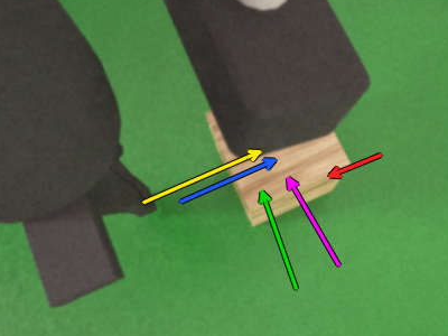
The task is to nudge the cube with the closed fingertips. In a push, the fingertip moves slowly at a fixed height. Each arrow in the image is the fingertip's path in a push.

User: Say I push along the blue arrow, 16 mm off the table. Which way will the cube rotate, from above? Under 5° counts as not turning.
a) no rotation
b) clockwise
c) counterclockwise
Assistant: a
